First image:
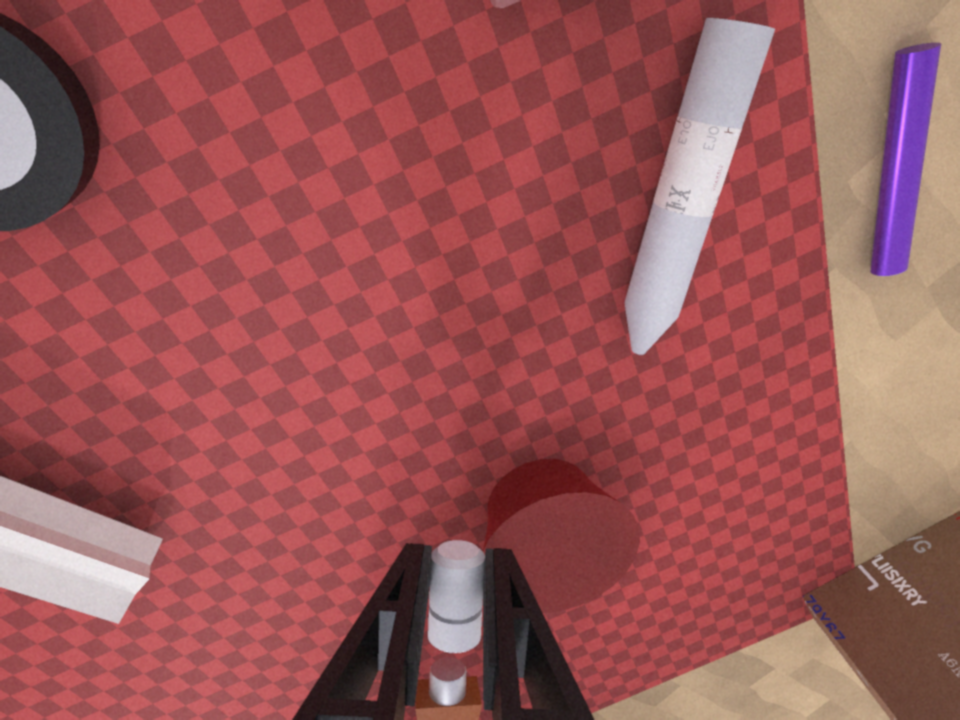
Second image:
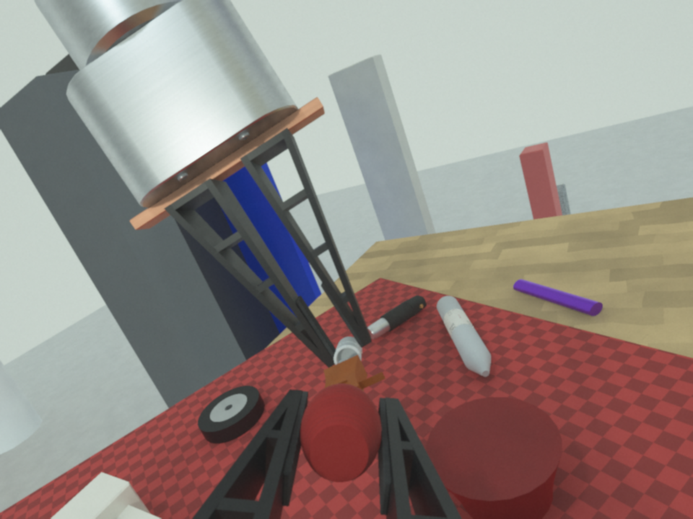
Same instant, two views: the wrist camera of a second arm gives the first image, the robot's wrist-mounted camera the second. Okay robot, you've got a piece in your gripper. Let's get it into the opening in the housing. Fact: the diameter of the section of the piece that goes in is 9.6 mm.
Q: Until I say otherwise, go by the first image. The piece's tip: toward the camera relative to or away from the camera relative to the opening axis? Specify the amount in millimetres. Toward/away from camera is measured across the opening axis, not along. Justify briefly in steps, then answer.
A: The first image: tip at (448, 668), opening at (454, 636)
The second image: tip at (345, 368), opening at (347, 359)
Let g be the gap along the axis, d the offset away from the first image's camera, and s the offset to the right in the first image
s ≈ -1.2 mm
In the first image it looks 7.7 mm out along the axis: 0.83 g - 0.56 d = 7.7
In the second image it looks 4.4 mm out along the axis: 0.24 g + 0.72 d - 0.65 s = 4.4
Solving: g = 10.3 mm, d = 1.6 mm
Answer: Away, 1.6 mm
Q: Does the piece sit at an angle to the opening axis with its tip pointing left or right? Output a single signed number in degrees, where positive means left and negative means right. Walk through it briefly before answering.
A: Tip at (448, 668)
10 mm back along its center line: (447, 701)
If it were straight, that would be at (446, 702)
The difference has a component of 0.4 px right
At about 3.78 px/mm, that's 0.4 / 3.78 = 0.1 mm
Its back end leans asin(0.1 / 10) = 1° that way, so its tip points left
Answer: 1
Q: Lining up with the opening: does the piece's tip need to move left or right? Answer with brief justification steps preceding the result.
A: Tip at (448, 668), opening at (454, 636)
Gap along the axis ≈ 10.4 mm
Pushed straight in, it lands at (449, 633)
Its miss has a component of 4.8 px left
Scale that way ≈ 3.88 px/mm
Offset = 4.8 / 3.88 = 1.2 mm
Answer: Right
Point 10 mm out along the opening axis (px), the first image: (452, 671)
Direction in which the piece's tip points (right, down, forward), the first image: [0.04, -0.98, -0.21]
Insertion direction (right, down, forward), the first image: [0.05, -0.98, -0.18]
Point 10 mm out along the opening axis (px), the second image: (346, 364)
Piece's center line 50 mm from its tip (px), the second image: (342, 408)
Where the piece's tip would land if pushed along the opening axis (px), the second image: (347, 362)
